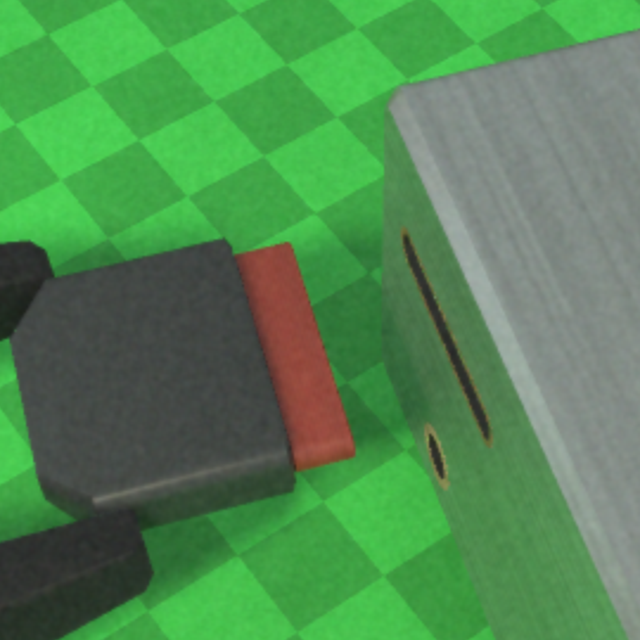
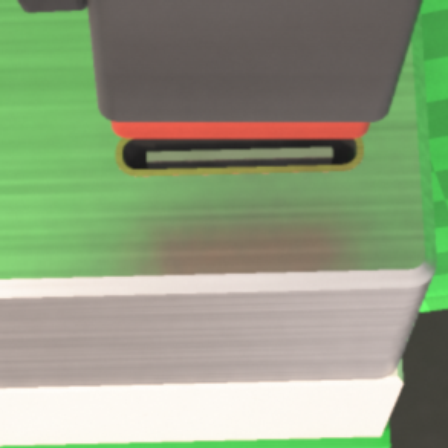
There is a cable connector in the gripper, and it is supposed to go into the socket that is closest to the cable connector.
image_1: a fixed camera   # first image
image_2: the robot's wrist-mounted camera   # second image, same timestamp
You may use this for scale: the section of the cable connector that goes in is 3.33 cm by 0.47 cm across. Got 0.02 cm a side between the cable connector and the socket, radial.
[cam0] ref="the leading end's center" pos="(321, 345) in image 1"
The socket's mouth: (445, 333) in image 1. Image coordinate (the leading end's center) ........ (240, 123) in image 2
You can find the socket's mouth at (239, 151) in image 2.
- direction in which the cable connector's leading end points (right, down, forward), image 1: [0.96, -0.25, 0.14]
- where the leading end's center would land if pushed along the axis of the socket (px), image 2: (240, 182)

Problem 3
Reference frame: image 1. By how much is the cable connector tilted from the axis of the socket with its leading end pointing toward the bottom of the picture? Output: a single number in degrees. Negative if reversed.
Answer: 1
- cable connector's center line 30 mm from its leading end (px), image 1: (89, 403)

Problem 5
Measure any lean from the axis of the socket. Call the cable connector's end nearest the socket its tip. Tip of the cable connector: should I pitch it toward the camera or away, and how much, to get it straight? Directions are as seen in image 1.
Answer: Away, 4°

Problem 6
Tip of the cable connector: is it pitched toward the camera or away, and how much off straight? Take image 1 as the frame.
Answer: Toward, 4°

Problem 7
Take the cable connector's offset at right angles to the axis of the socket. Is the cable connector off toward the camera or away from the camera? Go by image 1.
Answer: toward the camera

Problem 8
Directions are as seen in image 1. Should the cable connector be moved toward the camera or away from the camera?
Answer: away from the camera
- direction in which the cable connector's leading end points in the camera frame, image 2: [-0.04, 0.28, 0.96]
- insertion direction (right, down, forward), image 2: [0.01, 0.24, 0.97]
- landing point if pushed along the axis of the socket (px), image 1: (446, 312)

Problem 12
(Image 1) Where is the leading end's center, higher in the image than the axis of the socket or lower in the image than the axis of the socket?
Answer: higher
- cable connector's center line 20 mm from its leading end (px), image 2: (249, 28)
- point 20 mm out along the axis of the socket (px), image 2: (239, 76)
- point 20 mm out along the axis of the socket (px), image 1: (299, 373)
